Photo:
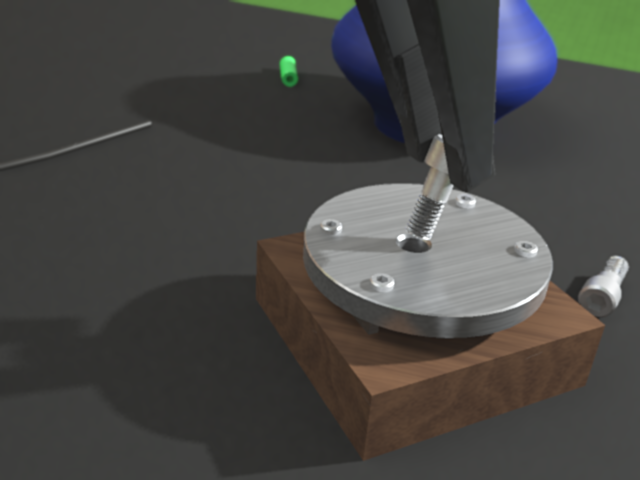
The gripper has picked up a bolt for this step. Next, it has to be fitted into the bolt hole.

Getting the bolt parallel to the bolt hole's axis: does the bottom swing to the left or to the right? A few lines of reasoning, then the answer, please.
Bottom at (417, 234)
20 mm back along its center line: (444, 170)
If it were straight, that would be at (427, 171)
The difference has a component of 17.0 px to the right
At about 3.65 px/mm, that's 17.0 / 3.65 = 4.7 mm
Its back end leans asin(4.7 / 20) = 14° that way, so its bottom points to the left
So: right

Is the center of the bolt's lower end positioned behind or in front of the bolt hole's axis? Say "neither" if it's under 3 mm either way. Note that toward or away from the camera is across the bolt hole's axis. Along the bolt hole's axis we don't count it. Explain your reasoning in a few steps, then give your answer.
Bottom at (417, 234), bolt hole at (414, 243)
Gap along the axis ≈ 3.8 mm
Pushed straight in, it lands at (416, 245)
Its miss has a component of 1.7 px toward the viewer
Scale that way ≈ 1.77 px/mm
Offset = 1.7 / 1.77 = 1.0 mm
So: neither

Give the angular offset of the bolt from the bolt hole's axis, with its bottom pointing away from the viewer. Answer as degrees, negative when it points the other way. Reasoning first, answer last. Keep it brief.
If it were straight, the bolt would be seen about 60° from end-on
It's seen about 75° from end-on
Its back end leans 75 - 60 = 15° away from the viewer, so its bottom points toward the viewer
So: -15

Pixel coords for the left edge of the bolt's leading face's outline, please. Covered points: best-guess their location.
(405, 229)

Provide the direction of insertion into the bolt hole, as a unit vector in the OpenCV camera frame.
[-0.06, 0.85, 0.52]

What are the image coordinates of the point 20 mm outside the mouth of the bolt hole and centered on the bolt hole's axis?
(423, 182)

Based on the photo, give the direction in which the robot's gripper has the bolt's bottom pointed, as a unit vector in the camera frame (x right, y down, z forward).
[-0.33, 0.89, 0.31]

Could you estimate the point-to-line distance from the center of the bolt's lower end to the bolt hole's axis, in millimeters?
1.2
